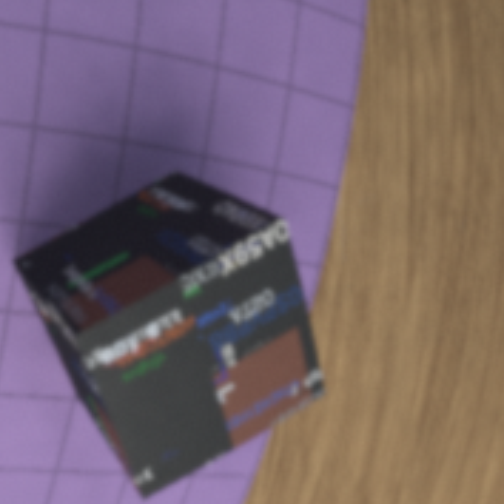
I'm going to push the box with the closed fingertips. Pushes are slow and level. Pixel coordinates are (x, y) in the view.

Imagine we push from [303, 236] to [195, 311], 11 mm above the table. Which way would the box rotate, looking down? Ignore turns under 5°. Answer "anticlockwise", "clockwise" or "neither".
clockwise
